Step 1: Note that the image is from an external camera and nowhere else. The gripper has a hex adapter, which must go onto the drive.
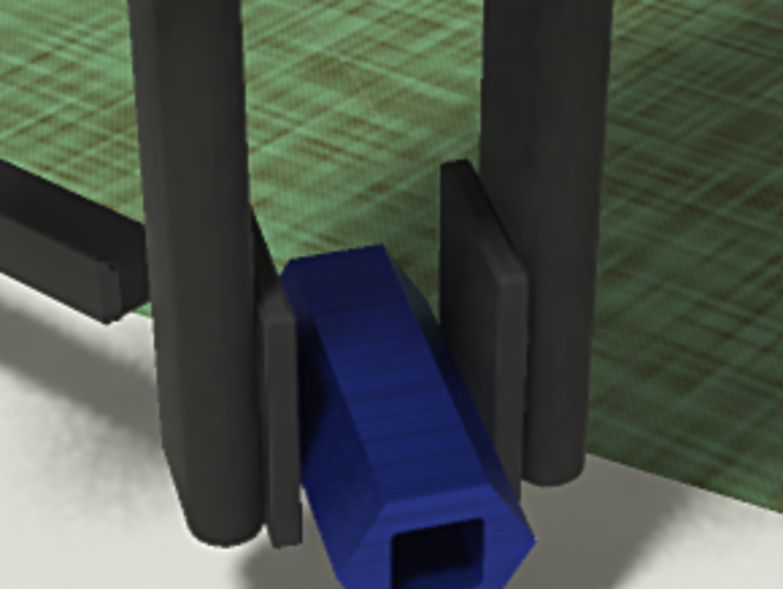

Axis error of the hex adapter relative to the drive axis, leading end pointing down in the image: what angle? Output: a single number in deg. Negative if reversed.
-27

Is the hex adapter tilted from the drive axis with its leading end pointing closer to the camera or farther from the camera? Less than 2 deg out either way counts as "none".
farther

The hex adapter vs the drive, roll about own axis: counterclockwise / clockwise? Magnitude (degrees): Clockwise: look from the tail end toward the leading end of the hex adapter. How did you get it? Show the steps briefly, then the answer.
Across its leading end, its midline runs from [250, 328] to [421, 299]
Matched to the drive, that would run from [250, 326] to [421, 301]
So it's rolled about 2° counterclockwise
Answer: counterclockwise, 2 deg

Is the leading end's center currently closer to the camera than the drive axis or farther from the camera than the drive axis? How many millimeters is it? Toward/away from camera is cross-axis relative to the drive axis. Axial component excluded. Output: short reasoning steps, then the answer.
Leading end at [336, 313], drive at [139, 281]
Gap along the axis ≈ 15.6 mm
Pushed straight on, it lands at [197, 250]
Its miss has a component of 39.1 px farther from the camera
Scale that way ≈ 8.39 px/mm
Offset = 39.1 / 8.39 = 4.7 mm
Answer: farther, 4.7 mm

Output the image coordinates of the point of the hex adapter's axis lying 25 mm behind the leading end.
[424, 528]

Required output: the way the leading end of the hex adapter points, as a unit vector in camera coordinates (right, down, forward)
[-0.27, -0.64, 0.72]

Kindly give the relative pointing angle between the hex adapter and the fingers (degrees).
90 deg

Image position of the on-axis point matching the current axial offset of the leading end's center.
[278, 348]
